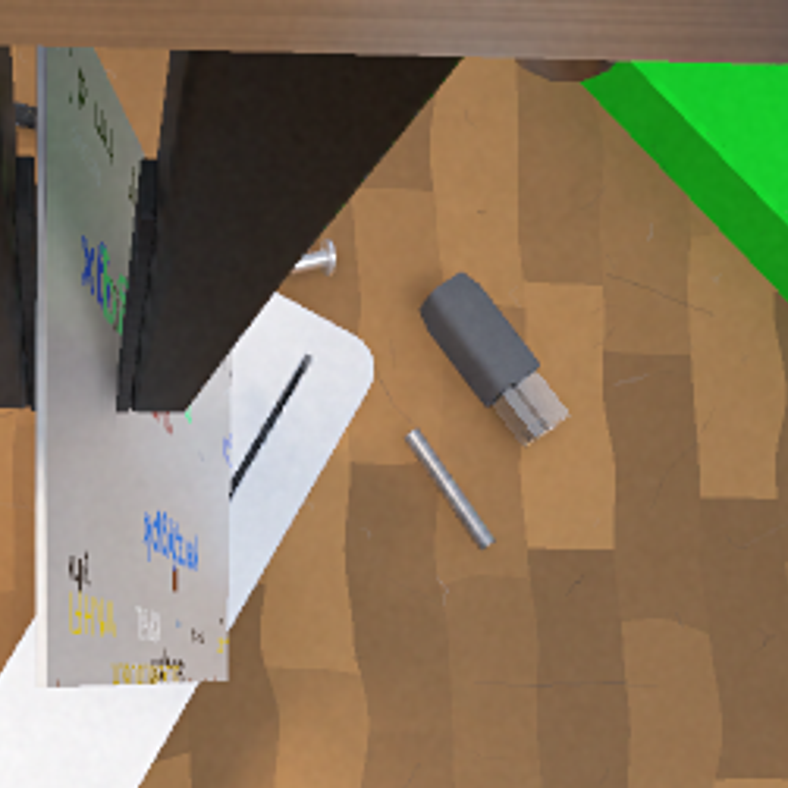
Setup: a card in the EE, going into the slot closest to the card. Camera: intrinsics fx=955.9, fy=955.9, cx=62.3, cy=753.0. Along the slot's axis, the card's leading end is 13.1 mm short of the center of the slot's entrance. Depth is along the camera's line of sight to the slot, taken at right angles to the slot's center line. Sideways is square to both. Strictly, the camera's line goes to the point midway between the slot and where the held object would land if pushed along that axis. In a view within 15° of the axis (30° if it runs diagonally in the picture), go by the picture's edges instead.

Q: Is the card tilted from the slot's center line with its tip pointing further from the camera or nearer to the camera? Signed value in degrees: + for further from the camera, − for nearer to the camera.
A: +17
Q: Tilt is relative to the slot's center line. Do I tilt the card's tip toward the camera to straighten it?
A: Yes.
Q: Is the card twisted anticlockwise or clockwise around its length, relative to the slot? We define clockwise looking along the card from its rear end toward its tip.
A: anticlockwise
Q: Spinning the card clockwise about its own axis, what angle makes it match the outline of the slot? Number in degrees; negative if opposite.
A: +29
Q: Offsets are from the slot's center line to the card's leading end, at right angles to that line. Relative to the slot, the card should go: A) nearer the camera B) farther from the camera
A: B
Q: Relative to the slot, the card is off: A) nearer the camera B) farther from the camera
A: A
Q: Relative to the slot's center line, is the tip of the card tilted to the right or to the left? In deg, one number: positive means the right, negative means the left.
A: +13
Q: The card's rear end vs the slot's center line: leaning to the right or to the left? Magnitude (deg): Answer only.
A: left, 13°
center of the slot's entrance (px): (234, 482)
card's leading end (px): (227, 511)
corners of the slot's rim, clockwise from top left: (304, 355), (312, 359), (163, 612), (155, 608)
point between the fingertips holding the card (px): (80, 391)
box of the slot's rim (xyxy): [155, 355, 312, 612]
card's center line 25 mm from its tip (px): (196, 482)
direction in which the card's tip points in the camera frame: [0.33, -0.08, 0.94]
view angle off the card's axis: 13°
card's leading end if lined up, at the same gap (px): (248, 451)
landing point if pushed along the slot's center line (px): (214, 537)
